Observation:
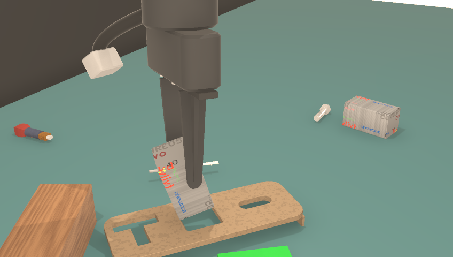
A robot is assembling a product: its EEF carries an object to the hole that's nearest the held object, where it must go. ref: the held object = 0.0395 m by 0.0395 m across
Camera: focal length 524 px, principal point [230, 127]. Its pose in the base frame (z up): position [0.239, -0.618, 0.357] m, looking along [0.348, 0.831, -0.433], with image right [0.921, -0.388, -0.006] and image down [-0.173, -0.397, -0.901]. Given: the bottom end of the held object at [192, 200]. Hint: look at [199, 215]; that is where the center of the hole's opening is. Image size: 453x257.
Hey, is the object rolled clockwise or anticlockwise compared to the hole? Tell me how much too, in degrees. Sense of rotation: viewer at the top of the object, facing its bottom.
7° clockwise
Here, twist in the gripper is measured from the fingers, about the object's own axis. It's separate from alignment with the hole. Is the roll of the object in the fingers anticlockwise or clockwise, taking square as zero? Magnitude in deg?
14° clockwise
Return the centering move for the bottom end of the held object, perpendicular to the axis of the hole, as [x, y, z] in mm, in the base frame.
[6.1, -2.0, 0.0]
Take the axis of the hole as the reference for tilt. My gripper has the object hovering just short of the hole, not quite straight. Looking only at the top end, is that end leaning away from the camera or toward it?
Toward the camera.
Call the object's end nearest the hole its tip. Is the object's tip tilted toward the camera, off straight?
No.
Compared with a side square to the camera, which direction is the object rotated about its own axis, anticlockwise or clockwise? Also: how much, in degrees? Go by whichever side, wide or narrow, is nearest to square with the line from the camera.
2° clockwise
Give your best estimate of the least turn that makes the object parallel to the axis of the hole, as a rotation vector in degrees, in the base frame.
[-10, 18, 0]
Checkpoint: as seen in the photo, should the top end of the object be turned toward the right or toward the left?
right
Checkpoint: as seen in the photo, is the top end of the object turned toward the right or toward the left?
left
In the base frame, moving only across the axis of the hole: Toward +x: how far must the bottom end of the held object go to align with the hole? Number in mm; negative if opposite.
6.1
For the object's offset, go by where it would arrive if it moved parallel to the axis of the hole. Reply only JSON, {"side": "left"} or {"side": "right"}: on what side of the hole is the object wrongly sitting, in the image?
{"side": "left"}
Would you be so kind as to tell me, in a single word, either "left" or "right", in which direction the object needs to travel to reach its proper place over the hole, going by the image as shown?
right
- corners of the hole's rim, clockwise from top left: [175, 210], [210, 202], [223, 221], [187, 231]
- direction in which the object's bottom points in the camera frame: [0.21, 0.72, 0.66]
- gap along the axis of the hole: 20.4 mm
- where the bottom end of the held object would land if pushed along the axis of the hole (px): [193, 216]
